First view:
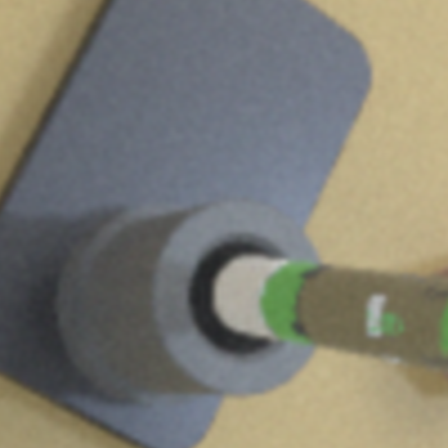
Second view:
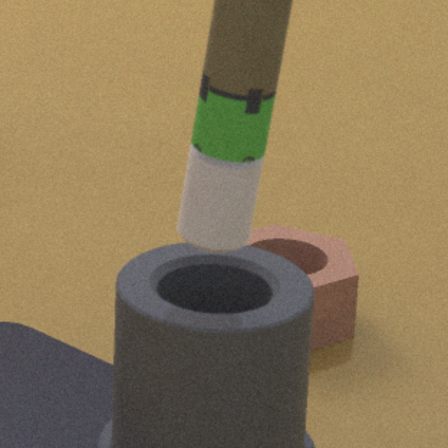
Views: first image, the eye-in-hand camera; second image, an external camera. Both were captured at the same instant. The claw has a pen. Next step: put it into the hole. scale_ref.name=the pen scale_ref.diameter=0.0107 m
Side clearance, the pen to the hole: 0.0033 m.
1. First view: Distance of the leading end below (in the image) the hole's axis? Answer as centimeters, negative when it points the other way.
-0.05

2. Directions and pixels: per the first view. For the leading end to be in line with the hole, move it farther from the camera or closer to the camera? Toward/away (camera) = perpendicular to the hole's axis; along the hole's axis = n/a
farther

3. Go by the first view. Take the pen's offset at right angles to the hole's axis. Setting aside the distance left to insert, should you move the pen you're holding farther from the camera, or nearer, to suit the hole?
Farther

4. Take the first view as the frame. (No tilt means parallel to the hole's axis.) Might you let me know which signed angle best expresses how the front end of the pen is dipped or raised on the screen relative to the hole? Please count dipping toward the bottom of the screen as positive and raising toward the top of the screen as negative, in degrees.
-7°

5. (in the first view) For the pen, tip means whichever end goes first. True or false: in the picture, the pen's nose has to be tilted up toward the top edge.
False
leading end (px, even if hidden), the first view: (245, 294)
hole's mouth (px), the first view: (244, 297)
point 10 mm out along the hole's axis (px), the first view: (275, 294)
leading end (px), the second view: (211, 239)
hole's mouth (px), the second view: (214, 283)
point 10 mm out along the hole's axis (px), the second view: (217, 222)
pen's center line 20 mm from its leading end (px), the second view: (233, 113)
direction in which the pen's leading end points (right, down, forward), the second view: [-0.13, 0.93, 0.35]
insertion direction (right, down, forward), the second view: [-0.01, 0.94, 0.34]
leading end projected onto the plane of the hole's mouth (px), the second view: (209, 296)
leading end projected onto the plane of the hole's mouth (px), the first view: (216, 296)

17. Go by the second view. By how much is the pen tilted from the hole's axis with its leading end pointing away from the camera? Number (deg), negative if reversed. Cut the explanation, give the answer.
0

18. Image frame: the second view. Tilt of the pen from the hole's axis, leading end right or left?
left

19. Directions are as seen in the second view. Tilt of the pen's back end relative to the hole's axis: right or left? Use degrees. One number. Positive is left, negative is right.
-7
